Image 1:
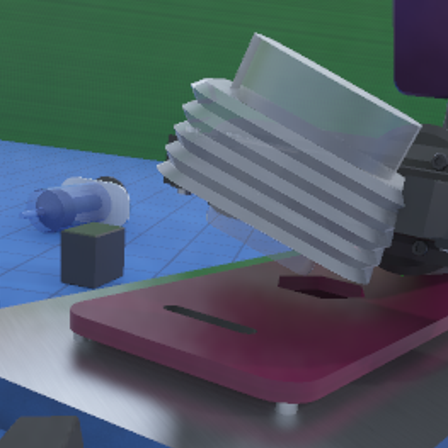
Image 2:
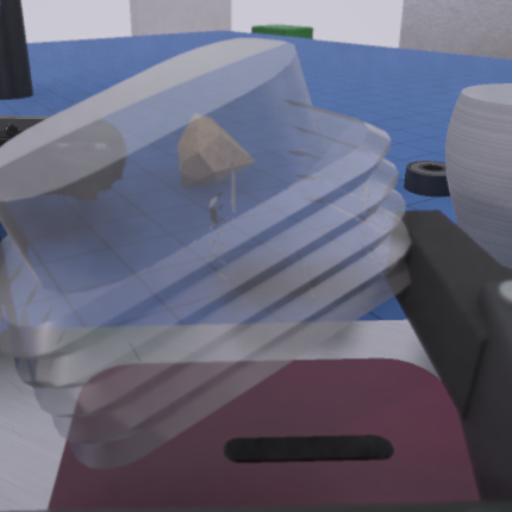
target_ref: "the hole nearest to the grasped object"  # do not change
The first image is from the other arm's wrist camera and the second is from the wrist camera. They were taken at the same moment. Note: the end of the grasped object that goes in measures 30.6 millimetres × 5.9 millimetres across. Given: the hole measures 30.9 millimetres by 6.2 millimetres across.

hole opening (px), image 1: (208, 319)
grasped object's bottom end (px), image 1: (256, 247)
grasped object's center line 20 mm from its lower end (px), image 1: (292, 176)
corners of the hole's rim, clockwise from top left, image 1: (158, 307), (172, 304), (260, 330), (247, 335)
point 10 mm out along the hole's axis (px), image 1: (211, 283)
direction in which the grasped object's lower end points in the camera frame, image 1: [-0.45, 0.79, 0.41]
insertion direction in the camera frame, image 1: [-0.12, 0.92, 0.38]
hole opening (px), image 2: (308, 448)
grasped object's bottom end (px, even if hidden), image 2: (238, 346)
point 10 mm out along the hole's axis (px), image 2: (310, 404)
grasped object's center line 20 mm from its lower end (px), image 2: (196, 252)
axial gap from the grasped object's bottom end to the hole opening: 22.4 mm
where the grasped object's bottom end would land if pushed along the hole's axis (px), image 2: (238, 451)
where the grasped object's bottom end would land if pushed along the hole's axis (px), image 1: (247, 330)
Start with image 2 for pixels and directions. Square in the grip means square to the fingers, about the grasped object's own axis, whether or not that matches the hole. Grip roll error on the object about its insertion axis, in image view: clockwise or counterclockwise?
counterclockwise
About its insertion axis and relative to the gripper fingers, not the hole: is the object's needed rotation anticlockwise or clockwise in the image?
clockwise
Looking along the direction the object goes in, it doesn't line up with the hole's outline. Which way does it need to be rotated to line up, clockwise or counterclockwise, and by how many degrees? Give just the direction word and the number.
clockwise 22
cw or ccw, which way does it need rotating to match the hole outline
cw
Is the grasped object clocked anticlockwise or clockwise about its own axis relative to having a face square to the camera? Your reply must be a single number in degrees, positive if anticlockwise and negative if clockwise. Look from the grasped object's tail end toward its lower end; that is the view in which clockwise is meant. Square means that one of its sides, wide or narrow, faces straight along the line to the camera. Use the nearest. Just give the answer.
11
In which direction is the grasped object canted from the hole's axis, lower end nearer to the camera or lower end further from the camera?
further
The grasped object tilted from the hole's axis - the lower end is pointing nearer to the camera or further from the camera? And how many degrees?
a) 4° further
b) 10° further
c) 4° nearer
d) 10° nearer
b
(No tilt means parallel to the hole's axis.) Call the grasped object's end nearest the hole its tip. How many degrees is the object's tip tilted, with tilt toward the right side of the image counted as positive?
18°
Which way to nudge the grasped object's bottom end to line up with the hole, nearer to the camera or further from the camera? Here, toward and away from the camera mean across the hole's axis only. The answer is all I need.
further
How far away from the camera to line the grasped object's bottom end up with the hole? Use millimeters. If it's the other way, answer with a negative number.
2.3
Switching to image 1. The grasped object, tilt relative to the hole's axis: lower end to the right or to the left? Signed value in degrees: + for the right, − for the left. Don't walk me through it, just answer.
-20
